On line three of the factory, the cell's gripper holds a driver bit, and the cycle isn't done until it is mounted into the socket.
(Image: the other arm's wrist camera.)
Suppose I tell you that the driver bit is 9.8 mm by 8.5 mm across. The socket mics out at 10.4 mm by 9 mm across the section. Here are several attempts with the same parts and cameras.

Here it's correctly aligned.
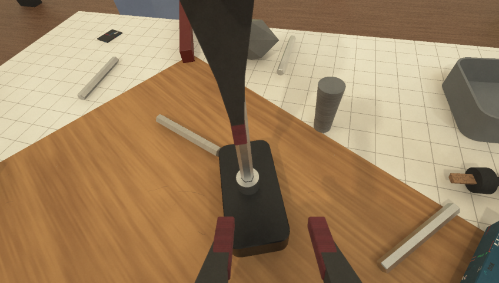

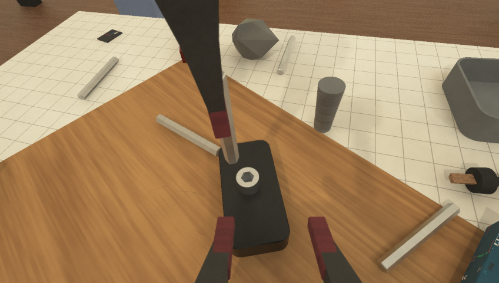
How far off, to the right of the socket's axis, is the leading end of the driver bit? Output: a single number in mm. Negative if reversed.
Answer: -8.5

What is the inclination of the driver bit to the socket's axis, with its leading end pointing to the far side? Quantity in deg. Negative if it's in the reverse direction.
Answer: 11

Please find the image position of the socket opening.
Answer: (247, 176)

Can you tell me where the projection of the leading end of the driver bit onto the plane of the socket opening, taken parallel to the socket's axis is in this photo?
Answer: (236, 177)

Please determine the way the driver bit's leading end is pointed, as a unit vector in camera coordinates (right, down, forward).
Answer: [0.02, 0.46, 0.89]

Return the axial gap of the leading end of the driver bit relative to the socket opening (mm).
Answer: 26.2 mm

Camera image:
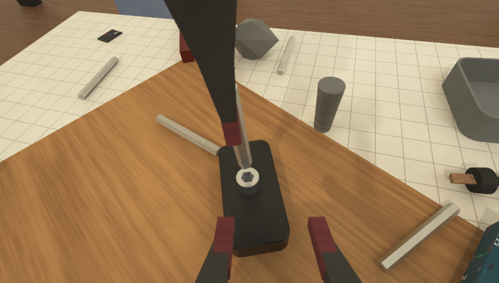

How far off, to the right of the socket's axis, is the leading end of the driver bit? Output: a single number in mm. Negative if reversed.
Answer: 0.0

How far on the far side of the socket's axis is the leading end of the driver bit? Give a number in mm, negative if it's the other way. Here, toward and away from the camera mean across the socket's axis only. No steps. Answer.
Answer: 0.0

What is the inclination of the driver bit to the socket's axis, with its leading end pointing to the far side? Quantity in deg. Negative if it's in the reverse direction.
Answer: 10

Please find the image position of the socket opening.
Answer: (247, 176)

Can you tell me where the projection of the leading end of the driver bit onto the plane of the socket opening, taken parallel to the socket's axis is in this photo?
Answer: (247, 176)

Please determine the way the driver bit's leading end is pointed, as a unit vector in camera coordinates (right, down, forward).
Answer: [0.08, 0.46, 0.88]

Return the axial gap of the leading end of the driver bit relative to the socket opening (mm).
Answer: 18.5 mm
